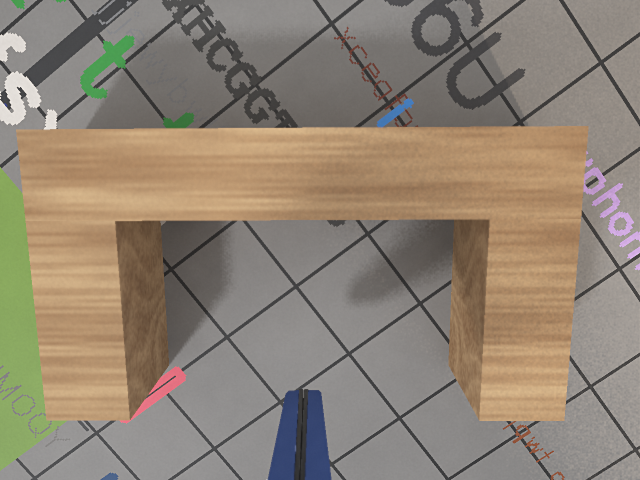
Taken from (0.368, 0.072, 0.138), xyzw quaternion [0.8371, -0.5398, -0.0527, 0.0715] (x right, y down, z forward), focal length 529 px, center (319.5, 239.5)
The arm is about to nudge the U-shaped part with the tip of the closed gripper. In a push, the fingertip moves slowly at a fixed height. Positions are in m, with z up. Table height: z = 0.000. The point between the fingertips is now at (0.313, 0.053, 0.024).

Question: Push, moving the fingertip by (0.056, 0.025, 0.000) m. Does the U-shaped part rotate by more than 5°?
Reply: No
